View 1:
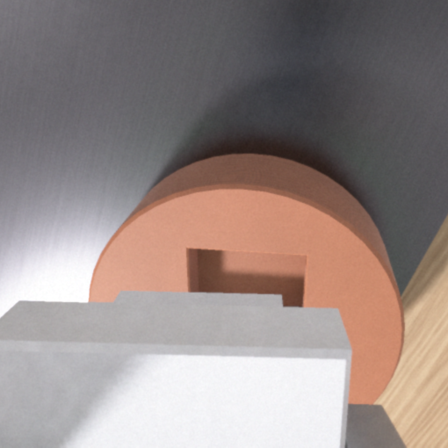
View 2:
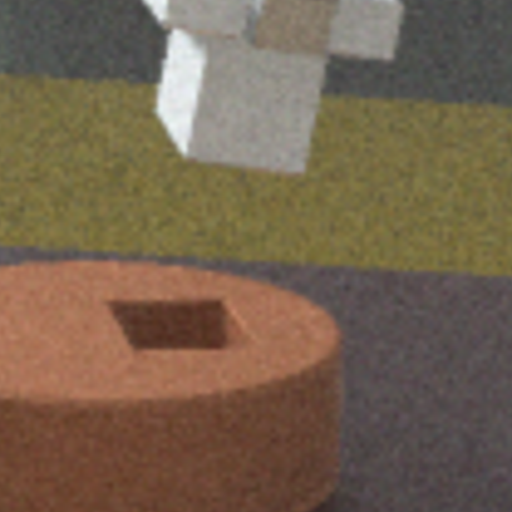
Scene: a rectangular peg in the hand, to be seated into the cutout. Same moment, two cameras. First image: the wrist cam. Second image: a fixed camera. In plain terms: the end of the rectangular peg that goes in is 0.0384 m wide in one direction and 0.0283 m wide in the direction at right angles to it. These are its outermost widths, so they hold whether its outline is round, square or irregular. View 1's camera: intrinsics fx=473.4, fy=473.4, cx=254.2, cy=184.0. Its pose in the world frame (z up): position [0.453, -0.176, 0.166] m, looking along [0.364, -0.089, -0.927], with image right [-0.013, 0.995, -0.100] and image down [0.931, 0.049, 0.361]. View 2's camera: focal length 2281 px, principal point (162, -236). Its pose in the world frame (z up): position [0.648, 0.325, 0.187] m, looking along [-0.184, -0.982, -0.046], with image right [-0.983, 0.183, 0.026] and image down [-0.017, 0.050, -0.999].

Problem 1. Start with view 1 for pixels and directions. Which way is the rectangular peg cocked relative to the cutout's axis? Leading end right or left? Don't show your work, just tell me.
Left
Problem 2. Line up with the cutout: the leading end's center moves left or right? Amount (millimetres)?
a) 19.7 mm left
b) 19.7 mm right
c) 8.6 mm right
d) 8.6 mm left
c
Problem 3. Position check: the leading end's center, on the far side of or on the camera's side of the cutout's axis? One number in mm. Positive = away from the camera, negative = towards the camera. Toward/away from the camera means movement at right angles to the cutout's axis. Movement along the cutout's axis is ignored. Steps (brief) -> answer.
View 1: leading end at (201, 343), cutout at (246, 290)
View 2: leading end at (226, 145), cutout at (181, 323)
Let g be the gap along the axis, d the offset away from view 1's camera, and s the offset to the right in view 1
s ≈ -8.6 mm
In view 1 it looks 14.8 mm out along the axis: 0.57 g + 0.82 d + 0.04 s = 14.8
In view 2 it looks 41.2 mm out along the axis: 0.96 g - 0.28 s = 41.2
Solving: g = 40.4 mm, d = -9.6 mm
So: -9.6
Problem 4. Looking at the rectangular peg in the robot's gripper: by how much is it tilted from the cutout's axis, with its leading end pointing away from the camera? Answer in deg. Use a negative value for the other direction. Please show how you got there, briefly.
If it were straight, the rectangular peg would be seen about 41° from end-on
It's seen about 32° from end-on
Its rear end leans 41 - 32 = 9° towards the camera, so its leading end points away from the camera
So: 9
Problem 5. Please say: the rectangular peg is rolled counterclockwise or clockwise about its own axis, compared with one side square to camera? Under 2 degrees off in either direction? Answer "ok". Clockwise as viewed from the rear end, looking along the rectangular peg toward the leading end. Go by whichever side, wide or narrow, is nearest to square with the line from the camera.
Counterclockwise
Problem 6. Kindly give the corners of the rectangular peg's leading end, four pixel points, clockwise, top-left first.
(127, 293), (276, 296), (273, 391), (131, 387)
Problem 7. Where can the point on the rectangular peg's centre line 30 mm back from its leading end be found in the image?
(182, 431)
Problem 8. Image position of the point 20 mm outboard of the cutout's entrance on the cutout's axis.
(238, 328)
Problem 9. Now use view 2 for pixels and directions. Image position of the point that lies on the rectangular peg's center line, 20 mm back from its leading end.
(243, 64)
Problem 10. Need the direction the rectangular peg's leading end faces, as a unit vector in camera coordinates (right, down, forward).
[-0.19, 0.98, 0.10]
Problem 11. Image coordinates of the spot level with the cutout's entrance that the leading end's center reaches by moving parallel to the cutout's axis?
(222, 314)
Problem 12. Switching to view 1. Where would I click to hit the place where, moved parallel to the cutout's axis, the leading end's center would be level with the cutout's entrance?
(227, 260)
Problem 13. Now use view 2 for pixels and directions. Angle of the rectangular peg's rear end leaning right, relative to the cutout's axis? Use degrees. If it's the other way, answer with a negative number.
10
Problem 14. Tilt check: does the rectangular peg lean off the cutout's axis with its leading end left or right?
Left
